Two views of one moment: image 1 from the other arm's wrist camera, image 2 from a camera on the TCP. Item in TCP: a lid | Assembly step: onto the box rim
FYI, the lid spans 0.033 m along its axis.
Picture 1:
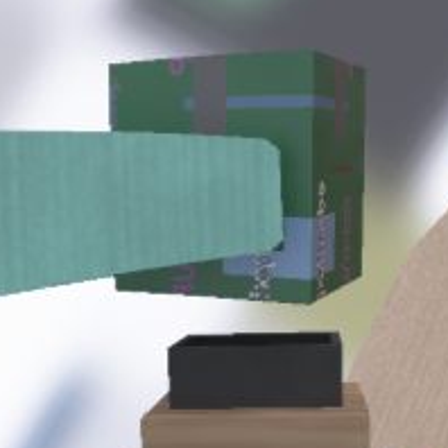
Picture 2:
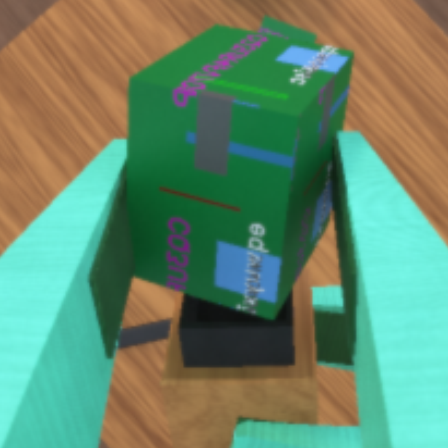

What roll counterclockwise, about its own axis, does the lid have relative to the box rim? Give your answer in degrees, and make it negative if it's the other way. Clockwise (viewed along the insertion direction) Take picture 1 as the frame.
-19
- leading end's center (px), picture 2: [234, 249]
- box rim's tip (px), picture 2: [238, 281]
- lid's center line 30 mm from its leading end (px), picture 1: [242, 85]
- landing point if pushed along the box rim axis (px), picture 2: [238, 289]
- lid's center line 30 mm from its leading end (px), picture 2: [249, 84]
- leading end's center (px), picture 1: [242, 283]
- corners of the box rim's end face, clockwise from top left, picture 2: [191, 242], [291, 240], [293, 326], [177, 328]
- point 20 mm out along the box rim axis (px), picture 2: [230, 184]
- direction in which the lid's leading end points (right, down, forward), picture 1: [-0.01, 0.95, 0.33]
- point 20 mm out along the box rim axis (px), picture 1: [255, 208]
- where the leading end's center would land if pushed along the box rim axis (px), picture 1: [244, 339]

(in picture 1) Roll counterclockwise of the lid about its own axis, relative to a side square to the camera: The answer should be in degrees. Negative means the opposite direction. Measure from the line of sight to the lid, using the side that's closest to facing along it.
-24
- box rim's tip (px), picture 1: [258, 338]

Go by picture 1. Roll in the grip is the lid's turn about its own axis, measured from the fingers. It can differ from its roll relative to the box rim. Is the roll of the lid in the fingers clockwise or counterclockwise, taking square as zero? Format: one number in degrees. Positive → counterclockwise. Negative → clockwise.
-19

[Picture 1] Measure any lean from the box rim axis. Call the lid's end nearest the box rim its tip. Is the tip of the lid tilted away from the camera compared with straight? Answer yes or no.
yes

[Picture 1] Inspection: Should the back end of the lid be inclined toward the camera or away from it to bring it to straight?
The back end should be inclined 8° away from the camera.
